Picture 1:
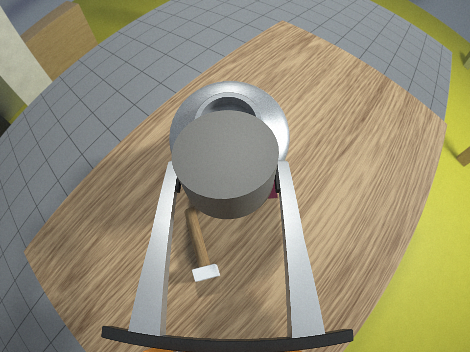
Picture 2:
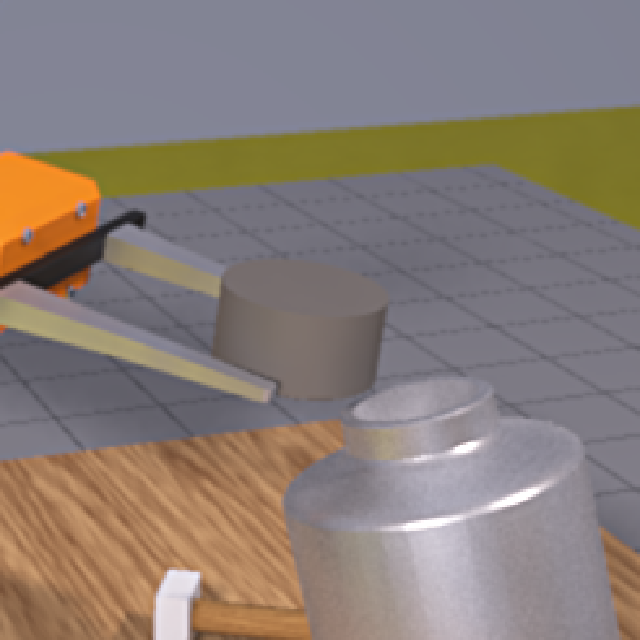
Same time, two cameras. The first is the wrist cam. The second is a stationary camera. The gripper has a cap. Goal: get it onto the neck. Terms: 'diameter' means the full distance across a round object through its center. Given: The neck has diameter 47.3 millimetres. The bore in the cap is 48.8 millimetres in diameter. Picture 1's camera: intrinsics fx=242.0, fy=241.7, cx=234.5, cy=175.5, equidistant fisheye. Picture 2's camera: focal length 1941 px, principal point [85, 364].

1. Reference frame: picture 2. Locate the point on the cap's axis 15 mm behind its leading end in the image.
[299, 323]
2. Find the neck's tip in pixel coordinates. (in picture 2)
[415, 400]
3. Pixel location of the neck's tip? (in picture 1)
[227, 122]
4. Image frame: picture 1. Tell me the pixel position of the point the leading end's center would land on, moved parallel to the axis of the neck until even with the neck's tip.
[229, 179]
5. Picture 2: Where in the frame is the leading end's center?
[293, 367]
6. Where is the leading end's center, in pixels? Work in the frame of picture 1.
[228, 176]
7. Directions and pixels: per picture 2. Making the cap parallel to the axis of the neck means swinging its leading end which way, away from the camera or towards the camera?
Towards
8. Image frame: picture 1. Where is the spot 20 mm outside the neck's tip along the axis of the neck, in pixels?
[226, 110]
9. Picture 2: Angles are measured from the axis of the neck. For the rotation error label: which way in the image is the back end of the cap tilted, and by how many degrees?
Right, 19°
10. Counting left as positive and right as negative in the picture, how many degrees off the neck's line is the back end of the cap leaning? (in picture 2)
-19°
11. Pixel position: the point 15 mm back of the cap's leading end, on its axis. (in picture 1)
[226, 162]
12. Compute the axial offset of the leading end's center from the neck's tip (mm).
13.9
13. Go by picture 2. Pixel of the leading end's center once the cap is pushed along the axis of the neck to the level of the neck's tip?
[302, 409]
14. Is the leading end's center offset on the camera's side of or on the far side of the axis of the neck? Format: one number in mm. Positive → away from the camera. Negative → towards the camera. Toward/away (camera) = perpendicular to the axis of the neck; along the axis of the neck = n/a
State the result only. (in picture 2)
+16.6
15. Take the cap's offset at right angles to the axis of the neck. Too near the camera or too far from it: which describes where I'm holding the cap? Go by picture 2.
Too far from it.
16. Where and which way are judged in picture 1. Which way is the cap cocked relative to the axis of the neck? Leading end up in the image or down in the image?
Down
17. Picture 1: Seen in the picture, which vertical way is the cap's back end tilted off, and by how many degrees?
Up, 21°
